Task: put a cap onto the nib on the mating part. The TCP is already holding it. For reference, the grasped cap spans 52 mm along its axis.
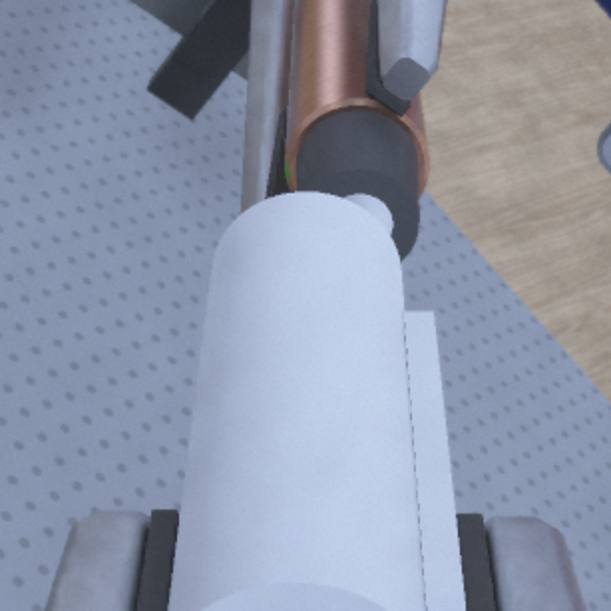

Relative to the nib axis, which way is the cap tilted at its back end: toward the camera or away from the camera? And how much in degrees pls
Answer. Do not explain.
2 degrees away
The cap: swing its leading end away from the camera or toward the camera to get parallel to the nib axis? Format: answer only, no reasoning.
away
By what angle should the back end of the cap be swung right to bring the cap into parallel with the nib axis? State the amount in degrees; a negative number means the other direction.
0
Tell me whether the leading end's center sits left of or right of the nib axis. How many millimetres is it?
5 mm left
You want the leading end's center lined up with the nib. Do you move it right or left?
right
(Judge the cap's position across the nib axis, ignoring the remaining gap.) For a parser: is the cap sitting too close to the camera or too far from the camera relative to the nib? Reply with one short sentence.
It is too close to the camera.
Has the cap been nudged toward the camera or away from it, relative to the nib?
Toward it
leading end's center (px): [306, 274]
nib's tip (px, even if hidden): [361, 267]
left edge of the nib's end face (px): [340, 267]
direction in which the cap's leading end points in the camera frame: [0.02, -0.43, 0.90]
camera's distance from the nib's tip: 16.7 cm
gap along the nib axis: 13 mm
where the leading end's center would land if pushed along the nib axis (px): [308, 214]
